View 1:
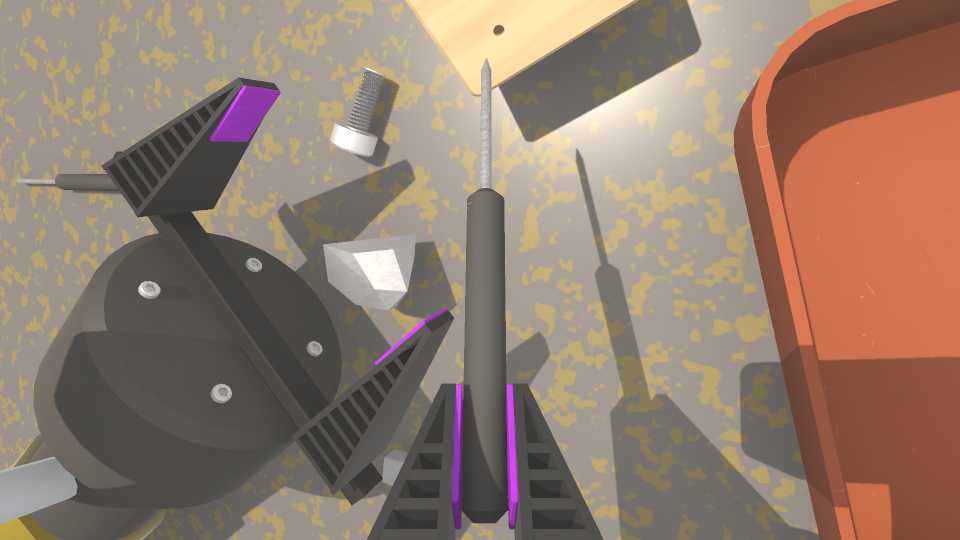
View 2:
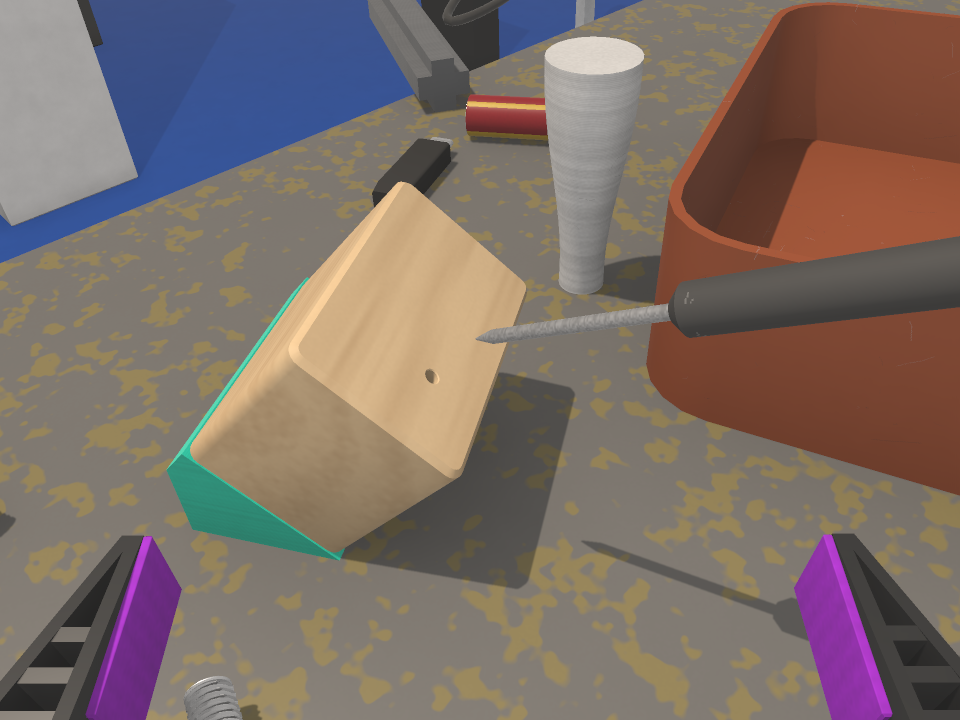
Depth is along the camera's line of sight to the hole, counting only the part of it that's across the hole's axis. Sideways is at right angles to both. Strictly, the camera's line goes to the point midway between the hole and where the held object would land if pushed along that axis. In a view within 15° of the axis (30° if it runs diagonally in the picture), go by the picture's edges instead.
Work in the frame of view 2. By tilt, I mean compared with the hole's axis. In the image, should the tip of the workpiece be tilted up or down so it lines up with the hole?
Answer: down

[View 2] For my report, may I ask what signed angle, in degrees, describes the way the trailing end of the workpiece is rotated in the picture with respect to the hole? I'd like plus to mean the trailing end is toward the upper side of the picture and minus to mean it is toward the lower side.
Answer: -22°

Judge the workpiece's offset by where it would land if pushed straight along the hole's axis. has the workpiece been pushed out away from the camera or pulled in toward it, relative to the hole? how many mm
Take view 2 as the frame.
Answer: pulled in toward the camera, 3.2 mm

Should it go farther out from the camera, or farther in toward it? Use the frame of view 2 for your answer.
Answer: Farther out from the camera, 3.2 mm.

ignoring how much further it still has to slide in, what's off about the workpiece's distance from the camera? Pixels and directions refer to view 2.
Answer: it's too close
